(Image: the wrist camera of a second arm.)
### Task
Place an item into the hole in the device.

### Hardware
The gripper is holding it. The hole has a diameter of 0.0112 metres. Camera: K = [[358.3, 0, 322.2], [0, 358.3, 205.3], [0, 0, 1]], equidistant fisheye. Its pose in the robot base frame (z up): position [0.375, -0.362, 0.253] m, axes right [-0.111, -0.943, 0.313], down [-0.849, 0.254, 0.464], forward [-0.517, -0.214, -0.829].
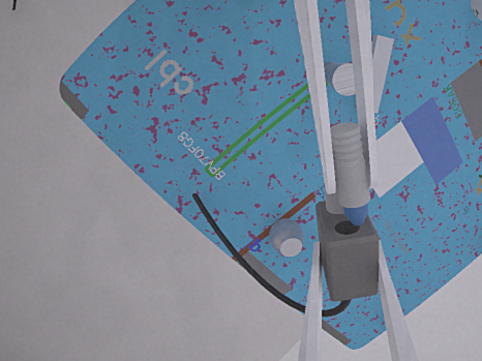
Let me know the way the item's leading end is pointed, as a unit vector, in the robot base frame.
[-1.00, -0.06, 0.03]
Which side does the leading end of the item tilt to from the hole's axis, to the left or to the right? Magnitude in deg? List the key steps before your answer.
Leading end at (358, 222)
30 mm back along its center line: (348, 160)
If it were straight, that would be at (355, 159)
The difference has a component of 7.4 px to the left
At about 2.51 px/mm, that's 7.4 / 2.51 = 2.9 mm
Its rear end leans asin(2.9 / 30) = 6° that way, so its leading end points to the right
Answer: 6° right
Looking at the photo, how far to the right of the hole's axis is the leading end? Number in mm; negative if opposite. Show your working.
Leading end at (358, 222), hole at (347, 227)
Gap along the axis ≈ 2.1 mm
Pushed straight in, it lands at (358, 226)
Its miss has a component of 11.0 px to the right
Scale that way ≈ 2.26 px/mm
Offset = 11.0 / 2.26 = 4.9 mm
Answer: 4.9
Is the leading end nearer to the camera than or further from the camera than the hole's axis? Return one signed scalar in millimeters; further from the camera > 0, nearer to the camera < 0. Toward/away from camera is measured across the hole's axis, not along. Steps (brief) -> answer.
Leading end at (358, 222), hole at (347, 227)
Gap along the axis ≈ 2.1 mm
Pushed straight in, it lands at (358, 226)
Its miss has a component of 0.6 px further from the camera
Scale that way ≈ 1.25 px/mm
Offset = 0.6 / 1.25 = 0.5 mm
Answer: 0.5
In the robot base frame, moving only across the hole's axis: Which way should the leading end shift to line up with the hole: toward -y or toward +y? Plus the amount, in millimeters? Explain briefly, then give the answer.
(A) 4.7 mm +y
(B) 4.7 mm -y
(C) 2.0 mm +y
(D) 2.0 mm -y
Move to the right ≈ -4.9 mm, along [-0.03, -0.93, 0.36]
Move further from the camera ≈ -0.4 mm, along [-0.03, -0.36, -0.93]
y: -4.9 × -0.93 + -0.4 × -0.36 = 4.7 mm
Answer: A
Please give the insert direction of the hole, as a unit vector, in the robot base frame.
[-1.00, 0.04, 0.02]
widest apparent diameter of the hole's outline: 25 px
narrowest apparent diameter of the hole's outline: 14 px
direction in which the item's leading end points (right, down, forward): [0.18, 0.85, 0.50]
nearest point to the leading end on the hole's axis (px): (347, 223)
